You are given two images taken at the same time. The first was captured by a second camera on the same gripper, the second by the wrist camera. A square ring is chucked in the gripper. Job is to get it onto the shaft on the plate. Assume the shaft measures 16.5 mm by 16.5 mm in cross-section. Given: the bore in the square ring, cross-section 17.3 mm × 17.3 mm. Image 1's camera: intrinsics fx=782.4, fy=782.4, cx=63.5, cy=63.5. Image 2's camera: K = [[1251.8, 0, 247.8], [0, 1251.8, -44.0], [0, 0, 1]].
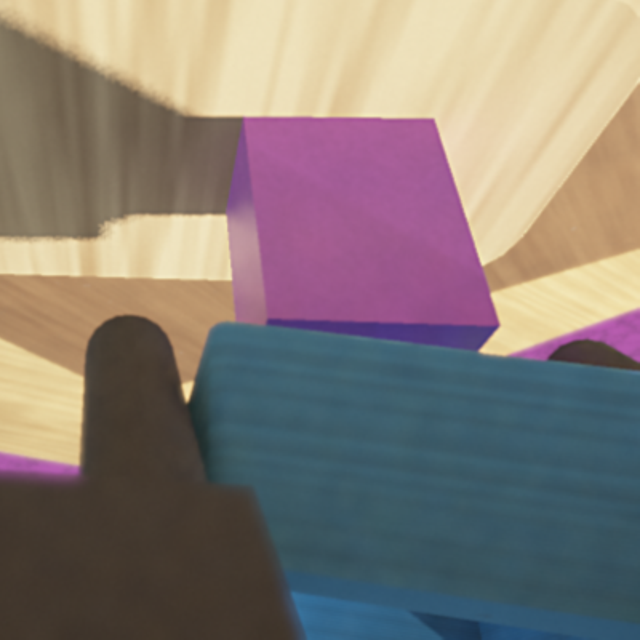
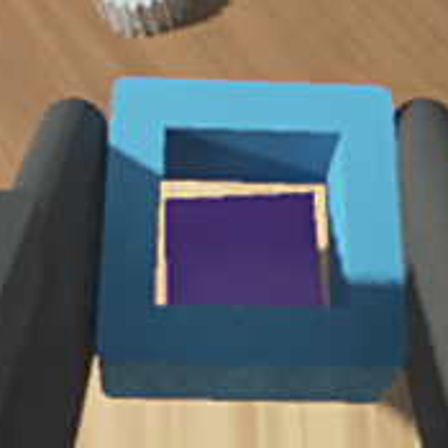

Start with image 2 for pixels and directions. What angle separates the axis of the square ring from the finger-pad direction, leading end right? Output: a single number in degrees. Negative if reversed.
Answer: -4
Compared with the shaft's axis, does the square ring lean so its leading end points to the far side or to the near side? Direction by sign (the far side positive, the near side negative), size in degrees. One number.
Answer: 1
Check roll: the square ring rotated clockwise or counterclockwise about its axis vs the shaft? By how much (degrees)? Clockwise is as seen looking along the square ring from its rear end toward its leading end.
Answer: clockwise, 3°
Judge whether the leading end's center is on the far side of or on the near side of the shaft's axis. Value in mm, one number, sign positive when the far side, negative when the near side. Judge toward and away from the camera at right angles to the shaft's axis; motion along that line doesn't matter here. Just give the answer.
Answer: -1.2
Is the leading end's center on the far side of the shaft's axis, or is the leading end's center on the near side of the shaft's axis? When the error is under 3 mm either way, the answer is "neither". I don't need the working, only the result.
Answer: neither
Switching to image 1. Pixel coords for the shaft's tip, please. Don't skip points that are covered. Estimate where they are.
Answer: (357, 365)
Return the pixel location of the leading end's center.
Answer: (372, 419)
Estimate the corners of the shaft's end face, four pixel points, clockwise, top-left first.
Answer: (267, 318), (501, 326), (433, 404), (242, 396)
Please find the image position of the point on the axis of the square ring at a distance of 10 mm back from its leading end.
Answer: (391, 574)
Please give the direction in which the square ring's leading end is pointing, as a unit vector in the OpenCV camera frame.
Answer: [0.13, -0.73, 0.67]
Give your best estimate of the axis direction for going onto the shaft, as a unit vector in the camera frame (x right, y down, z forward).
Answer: [0.06, -0.75, 0.66]
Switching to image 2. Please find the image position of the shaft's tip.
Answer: (242, 267)
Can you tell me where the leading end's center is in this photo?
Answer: (243, 263)
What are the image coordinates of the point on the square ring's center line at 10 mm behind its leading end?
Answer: (250, 227)
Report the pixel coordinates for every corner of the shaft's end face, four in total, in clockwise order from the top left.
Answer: (163, 197), (314, 191), (326, 341), (165, 349)
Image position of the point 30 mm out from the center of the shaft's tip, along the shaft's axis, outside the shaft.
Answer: (241, 144)
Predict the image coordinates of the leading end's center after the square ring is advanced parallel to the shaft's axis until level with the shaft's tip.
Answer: (243, 278)
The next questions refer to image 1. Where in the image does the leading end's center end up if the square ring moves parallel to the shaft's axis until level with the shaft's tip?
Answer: (360, 359)
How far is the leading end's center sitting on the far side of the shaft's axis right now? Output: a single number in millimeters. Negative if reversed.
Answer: -1.2
